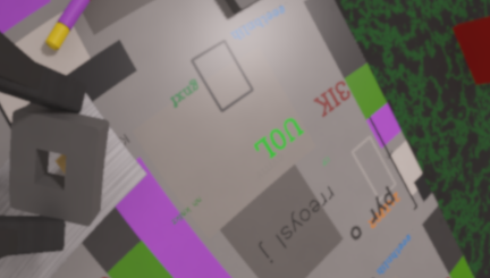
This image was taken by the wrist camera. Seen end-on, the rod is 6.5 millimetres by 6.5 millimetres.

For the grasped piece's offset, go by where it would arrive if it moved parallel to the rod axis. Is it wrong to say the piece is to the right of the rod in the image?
Yes
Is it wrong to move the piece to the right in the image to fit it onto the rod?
No
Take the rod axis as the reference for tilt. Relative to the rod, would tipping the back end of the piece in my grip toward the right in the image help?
Yes
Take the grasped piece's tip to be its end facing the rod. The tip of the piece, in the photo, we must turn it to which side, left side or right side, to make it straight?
left
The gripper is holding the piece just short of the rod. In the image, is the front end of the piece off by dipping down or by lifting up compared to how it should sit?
up
